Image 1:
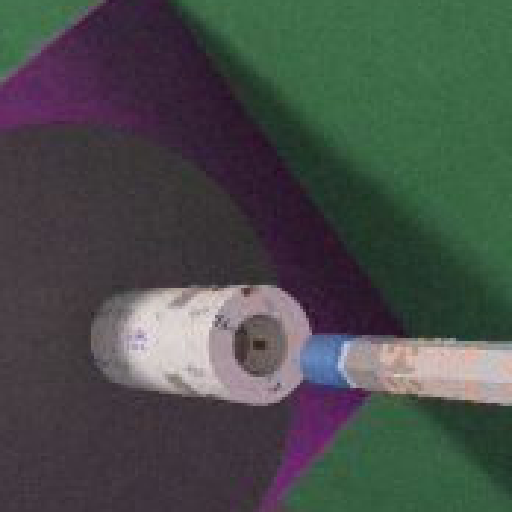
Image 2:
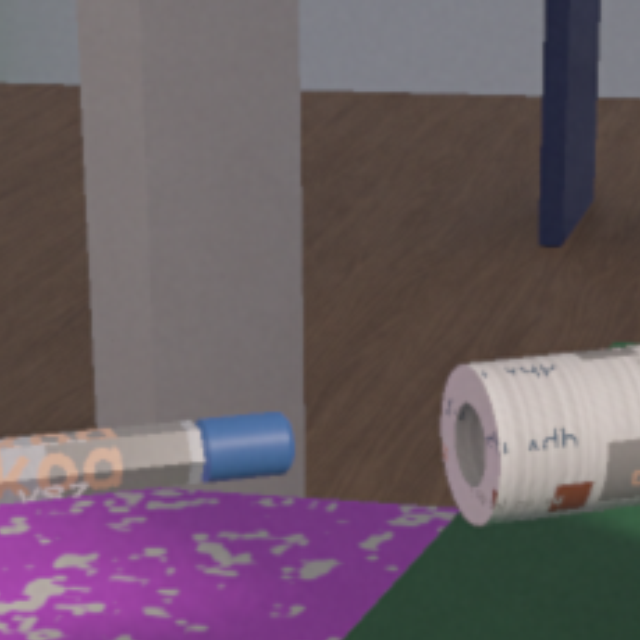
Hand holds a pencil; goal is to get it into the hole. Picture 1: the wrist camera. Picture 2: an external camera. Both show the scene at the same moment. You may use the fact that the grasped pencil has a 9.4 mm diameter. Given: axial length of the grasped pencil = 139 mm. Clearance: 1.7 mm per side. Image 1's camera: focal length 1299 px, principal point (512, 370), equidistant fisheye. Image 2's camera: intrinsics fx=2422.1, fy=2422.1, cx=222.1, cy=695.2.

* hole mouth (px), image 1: (261, 345)
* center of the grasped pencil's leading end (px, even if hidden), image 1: (318, 358)
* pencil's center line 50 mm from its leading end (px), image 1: (488, 372)
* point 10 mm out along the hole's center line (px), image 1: (285, 346)
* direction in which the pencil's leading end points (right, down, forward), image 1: [-0.63, -0.05, 0.77]
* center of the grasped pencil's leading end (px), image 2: (287, 442)
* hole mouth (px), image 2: (470, 445)
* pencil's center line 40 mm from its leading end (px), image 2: (19, 469)
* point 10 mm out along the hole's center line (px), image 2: (407, 452)
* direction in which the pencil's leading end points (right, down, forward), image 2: [0.96, -0.12, 0.25]
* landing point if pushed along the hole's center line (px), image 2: (473, 421)
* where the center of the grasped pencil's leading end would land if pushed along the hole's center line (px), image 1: (244, 354)
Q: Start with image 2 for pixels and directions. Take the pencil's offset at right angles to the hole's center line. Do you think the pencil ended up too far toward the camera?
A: Yes
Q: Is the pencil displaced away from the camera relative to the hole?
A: No
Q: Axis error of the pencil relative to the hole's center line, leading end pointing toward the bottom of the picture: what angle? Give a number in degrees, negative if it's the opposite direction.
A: 1
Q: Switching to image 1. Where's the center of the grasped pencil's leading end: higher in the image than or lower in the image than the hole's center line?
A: lower
